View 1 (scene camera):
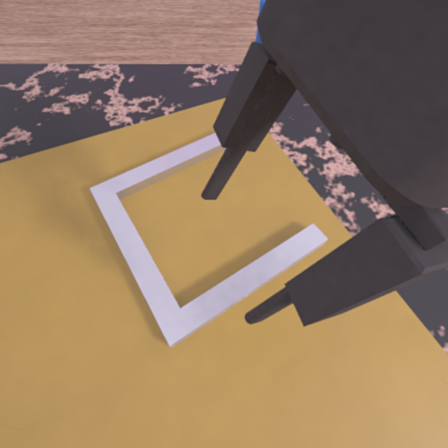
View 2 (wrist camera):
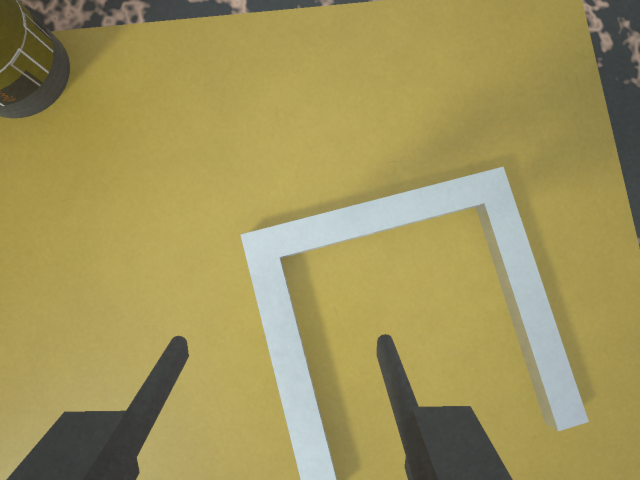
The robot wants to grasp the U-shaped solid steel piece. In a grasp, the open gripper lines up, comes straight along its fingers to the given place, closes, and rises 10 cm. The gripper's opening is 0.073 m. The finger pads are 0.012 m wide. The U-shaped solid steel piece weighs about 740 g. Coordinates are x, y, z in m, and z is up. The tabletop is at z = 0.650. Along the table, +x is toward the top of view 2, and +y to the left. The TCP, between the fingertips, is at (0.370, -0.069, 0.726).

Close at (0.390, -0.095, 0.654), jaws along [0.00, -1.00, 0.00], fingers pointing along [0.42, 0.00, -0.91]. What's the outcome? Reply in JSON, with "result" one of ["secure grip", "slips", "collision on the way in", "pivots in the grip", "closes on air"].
{"result": "collision on the way in"}
